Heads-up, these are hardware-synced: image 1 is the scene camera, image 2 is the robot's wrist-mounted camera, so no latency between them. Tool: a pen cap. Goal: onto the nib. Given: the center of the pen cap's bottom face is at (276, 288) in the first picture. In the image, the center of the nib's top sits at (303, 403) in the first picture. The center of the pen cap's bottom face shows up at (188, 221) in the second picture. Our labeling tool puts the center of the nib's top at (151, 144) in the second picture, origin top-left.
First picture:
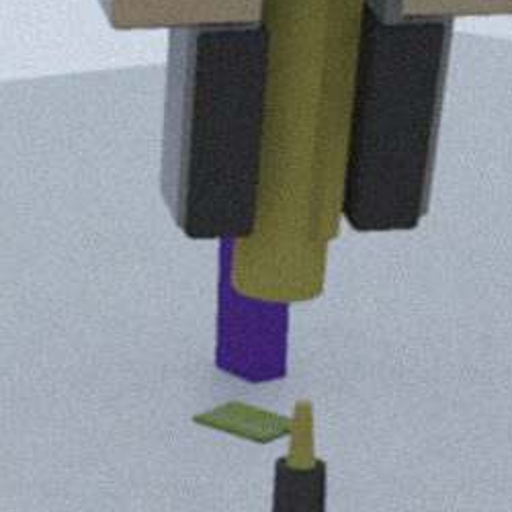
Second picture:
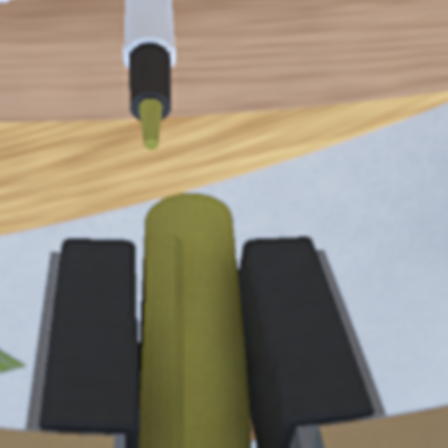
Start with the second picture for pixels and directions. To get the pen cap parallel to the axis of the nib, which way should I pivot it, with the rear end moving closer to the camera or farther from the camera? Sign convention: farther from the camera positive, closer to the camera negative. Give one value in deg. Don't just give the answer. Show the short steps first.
If it were straight, the pen cap would be seen about 51° from end-on
It's seen about 47° from end-on
Its rear end leans 51 - 47 = 4° closer to the camera, so its leading end points farther from the camera
Final answer: 4
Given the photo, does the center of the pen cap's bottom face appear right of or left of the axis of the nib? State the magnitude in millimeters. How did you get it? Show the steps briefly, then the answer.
Leading end at (188, 221), nib at (151, 144)
Gap along the axis ≈ 18.6 mm
Pushed straight on, it lands at (183, 137)
Its miss has a component of 32.1 px right
Scale that way ≈ 5.91 px/mm
Offset = 32.1 / 5.91 = 5.4 mm
Final answer: Right, 5.4 mm
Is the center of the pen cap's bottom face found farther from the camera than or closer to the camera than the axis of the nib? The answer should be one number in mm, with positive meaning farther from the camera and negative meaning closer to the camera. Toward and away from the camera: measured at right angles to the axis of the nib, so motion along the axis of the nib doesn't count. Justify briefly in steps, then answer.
The second picture: leading end at (188, 221), nib at (151, 144)
The first picture: leading end at (276, 288), nib at (303, 403)
Let g be the gap along the axis, d the offset away from the second picture's camera, and s the offset to the right in the second picture
s ≈ 5.4 mm
In the second picture it looks 11.9 mm out along the axis: 0.7 g + 0.72 d - 0.02 s = 11.9
In the first picture it looks 16.5 mm out along the axis: 0.94 g + 0.31 d - 0.12 s = 16.5
Solving: g = 18.8 mm, d = -1.6 mm
Final answer: -1.6
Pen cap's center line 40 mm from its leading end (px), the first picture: (302, 14)
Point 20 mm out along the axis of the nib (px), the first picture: (309, 274)
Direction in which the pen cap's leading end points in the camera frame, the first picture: [-0.02, 0.94, 0.33]
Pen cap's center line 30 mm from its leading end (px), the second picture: (192, 397)
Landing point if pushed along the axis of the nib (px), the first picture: (272, 408)
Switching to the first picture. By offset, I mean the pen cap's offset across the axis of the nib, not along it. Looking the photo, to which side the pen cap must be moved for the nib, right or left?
Right
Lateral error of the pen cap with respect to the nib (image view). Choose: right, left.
Left
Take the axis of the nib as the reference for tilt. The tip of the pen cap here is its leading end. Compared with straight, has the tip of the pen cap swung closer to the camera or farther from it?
farther
